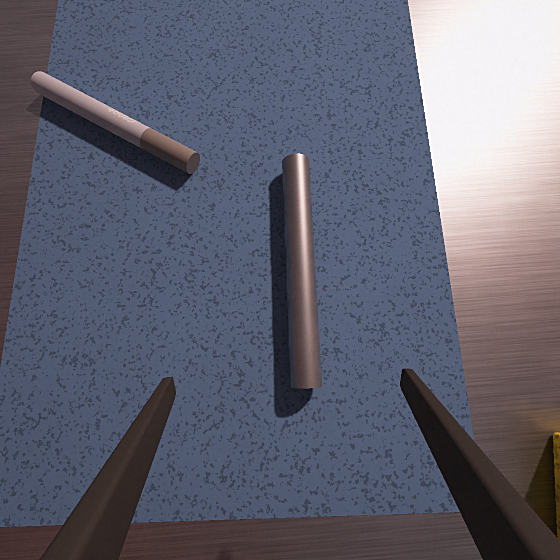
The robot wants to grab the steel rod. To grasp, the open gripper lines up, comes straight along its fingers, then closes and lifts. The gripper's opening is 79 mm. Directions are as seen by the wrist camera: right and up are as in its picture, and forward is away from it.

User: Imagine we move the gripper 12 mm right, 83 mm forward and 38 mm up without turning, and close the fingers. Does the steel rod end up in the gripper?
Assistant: No

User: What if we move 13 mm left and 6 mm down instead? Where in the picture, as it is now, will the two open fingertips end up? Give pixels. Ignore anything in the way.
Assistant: [137, 401] and [363, 393]

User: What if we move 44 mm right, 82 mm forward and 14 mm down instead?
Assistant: [292, 362] and [422, 358]

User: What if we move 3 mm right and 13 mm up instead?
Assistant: [181, 347] and [407, 339]

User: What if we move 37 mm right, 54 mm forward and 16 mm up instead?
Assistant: [279, 319] and [431, 314]

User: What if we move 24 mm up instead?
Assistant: [174, 317] and [400, 309]

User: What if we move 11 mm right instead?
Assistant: [206, 385] and [432, 377]

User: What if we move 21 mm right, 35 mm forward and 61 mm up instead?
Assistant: [245, 226] and [417, 221]
